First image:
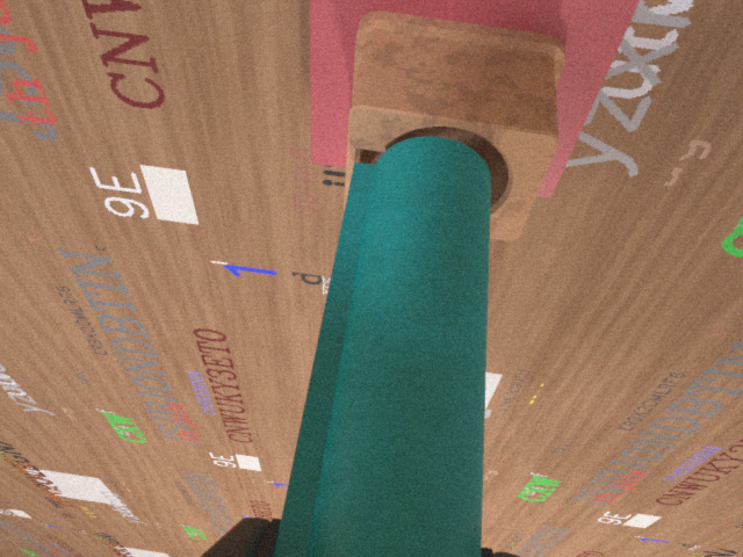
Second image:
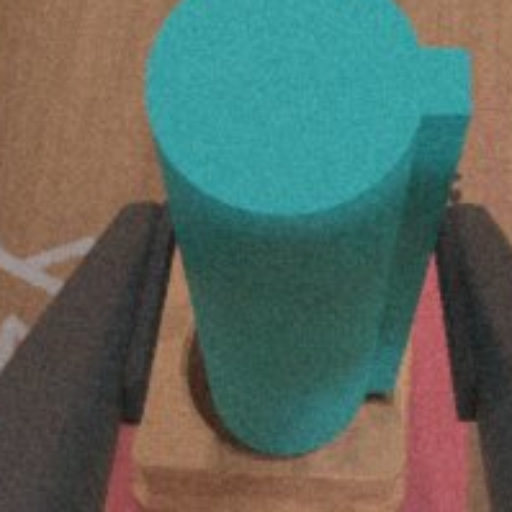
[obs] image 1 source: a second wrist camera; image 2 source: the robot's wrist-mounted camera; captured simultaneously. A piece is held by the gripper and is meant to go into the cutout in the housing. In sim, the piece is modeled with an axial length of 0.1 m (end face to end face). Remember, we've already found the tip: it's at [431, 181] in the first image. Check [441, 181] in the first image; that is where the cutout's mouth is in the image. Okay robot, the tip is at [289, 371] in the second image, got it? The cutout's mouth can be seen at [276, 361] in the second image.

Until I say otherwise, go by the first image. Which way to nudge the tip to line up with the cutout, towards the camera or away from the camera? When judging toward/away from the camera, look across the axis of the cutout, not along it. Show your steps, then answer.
The first image: tip at [431, 181], cutout at [441, 181]
The second image: tip at [289, 371], cutout at [276, 361]
Let g be the gap along the axis, d the offset away from the first image's camera, and s the offset to the right in the first image
s ≈ -1.8 mm
In the first image it looks 0.2 mm out along the axis: 0.71 g + 0.7 d + 0.01 s = 0.2
In the second image it looks -1.5 mm out along the axis: 0.22 g + 0.97 d + 0.05 s = -1.5
Solving: g = 2.2 mm, d = -2.0 mm
Answer: away

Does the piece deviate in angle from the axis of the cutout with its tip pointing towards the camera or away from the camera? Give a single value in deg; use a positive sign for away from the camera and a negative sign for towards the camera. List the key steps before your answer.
Tip at [431, 181]
50 mm back along its center line: [404, 442]
If it were straight, that would be at [404, 442]
The difference has a component of 0.0 px towards the camera
At about 2.76 px/mm, that's 0.0 / 2.76 = 0.0 mm
Its tail end leans asin(0.0 / 50) = 0° that way
Answer: 0

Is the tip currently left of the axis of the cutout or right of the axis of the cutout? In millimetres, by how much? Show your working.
Tip at [431, 181], cutout at [441, 181]
Gap along the axis ≈ 2.3 mm
Pushed straight in, it lands at [432, 172]
Its miss has a component of 10.0 px left
Scale that way ≈ 5.41 px/mm
Offset = 10.0 / 5.41 = 1.8 mm
Answer: left, 1.8 mm

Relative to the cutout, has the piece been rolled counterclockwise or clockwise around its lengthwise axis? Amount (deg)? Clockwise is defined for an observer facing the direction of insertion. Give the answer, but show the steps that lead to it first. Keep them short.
Across its tip, its midline runs from [363, 174] to [499, 188]
Matched to the cutout, that would run from [363, 171] to [499, 191]
So it's rolled about 3° counterclockwise
Answer: counterclockwise, 3°
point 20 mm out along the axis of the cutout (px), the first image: [433, 266]
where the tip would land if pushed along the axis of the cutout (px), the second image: [289, 375]

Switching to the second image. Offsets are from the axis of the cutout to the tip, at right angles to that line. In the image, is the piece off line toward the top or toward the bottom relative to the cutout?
Toward the bottom

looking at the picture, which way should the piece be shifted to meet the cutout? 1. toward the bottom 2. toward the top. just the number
2
